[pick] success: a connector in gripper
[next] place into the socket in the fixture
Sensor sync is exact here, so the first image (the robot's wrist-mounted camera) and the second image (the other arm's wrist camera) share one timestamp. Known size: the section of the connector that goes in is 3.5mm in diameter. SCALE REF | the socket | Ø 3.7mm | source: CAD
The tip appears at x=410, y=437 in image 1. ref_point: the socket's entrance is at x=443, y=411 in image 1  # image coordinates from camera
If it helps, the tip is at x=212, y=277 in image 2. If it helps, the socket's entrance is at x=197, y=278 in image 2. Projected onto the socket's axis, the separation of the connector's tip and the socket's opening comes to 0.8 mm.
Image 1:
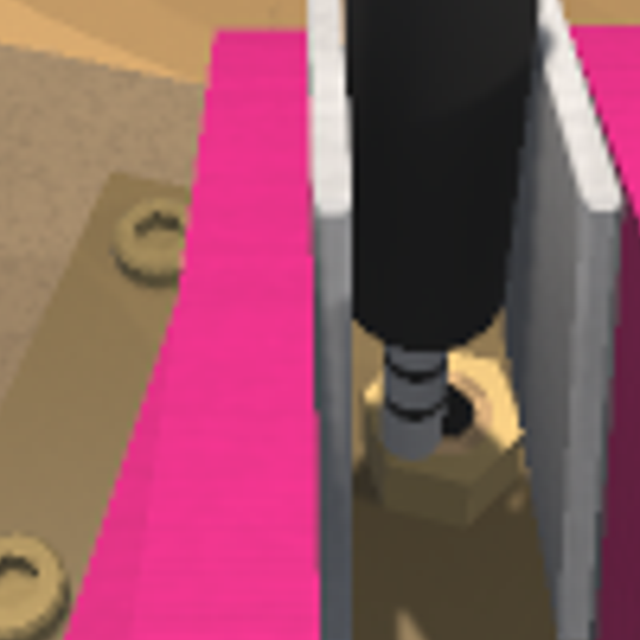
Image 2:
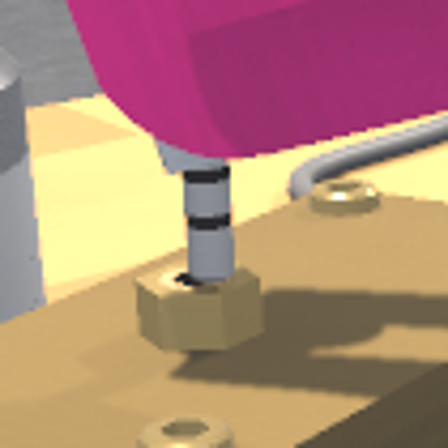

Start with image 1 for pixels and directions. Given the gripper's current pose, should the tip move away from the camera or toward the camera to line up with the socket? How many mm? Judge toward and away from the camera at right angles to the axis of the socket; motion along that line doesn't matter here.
Away, 2.4 mm

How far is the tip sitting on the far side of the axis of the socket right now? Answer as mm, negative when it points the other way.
-2.4

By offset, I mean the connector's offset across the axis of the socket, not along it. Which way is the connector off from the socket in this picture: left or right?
left

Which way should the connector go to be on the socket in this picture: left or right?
right

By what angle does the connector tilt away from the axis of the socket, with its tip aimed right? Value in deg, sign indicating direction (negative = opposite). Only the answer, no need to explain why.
0
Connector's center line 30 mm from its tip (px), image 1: x=438, y=63
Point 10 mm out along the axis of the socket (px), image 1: x=452, y=303
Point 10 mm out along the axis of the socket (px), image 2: x=186, y=149
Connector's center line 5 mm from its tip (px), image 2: x=208, y=213
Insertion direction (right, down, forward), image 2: [0.03, 0.91, 0.41]
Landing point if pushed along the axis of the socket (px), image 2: x=213, y=288
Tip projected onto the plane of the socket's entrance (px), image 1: x=409, y=445
